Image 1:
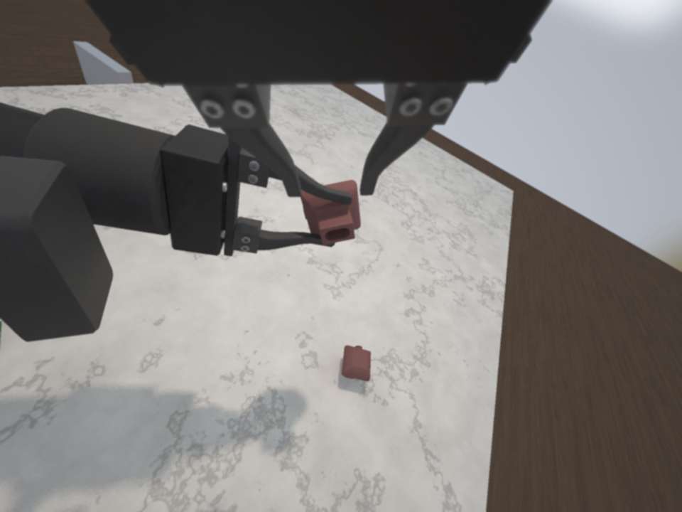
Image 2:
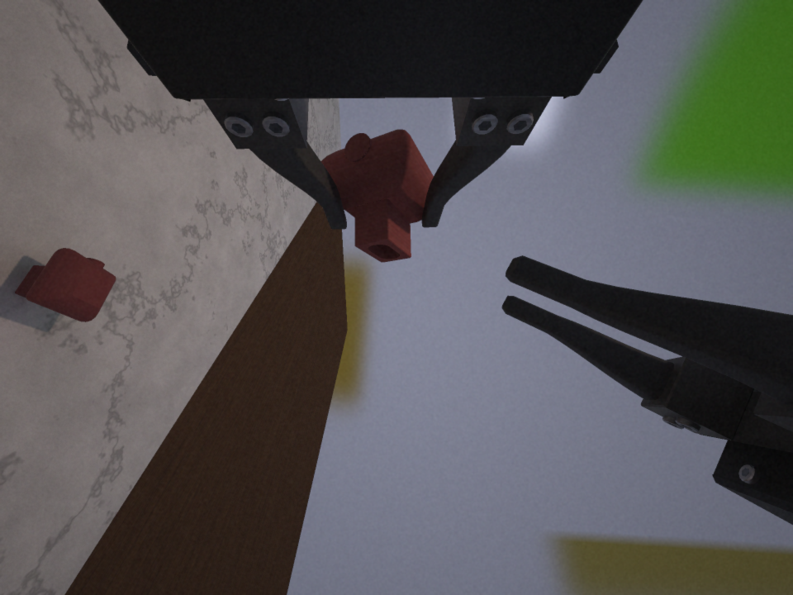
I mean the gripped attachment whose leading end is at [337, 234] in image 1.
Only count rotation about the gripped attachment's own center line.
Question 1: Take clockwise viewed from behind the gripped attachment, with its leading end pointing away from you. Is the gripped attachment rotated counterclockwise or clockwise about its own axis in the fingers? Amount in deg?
Clockwise, 26°
